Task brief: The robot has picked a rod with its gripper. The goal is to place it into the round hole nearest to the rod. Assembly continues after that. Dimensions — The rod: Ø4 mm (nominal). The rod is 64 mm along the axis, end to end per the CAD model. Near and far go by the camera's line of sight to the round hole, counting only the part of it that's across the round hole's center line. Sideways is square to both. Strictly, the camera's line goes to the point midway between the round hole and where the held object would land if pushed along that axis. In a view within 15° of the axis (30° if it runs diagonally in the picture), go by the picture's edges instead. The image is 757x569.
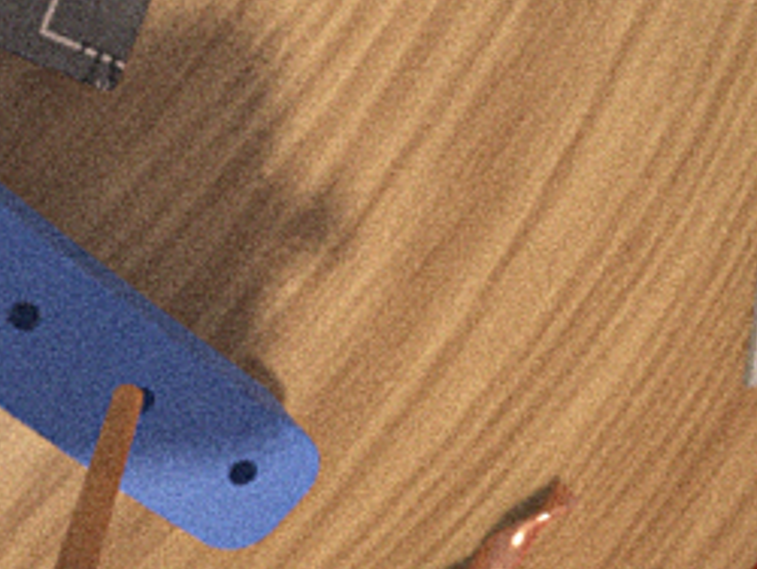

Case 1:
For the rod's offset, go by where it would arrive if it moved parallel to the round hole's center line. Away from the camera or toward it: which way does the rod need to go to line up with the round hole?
away

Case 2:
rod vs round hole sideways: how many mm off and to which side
1.0 mm, left

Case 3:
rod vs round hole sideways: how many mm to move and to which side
1.0 mm, right

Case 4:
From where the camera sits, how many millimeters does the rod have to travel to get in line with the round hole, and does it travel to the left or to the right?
1.0 mm, to the right

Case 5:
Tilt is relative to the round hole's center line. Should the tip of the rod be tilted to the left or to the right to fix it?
The tip should be tilted to the left.

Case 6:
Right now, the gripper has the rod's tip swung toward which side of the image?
Right

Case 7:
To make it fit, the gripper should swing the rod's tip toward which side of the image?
Left
